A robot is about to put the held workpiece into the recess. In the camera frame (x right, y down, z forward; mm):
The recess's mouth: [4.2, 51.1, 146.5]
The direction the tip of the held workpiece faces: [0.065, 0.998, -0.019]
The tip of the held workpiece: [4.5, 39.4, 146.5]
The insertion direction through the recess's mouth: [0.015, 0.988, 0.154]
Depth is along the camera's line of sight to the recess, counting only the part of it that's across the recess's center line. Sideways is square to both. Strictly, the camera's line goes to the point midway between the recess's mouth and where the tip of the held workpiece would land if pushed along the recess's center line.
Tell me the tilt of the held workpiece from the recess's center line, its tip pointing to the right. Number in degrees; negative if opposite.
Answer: 3

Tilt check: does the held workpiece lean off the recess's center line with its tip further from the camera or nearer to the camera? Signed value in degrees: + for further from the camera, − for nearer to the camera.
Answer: -10

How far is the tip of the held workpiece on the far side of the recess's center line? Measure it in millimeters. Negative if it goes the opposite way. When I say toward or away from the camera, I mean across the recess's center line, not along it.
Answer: 1.8
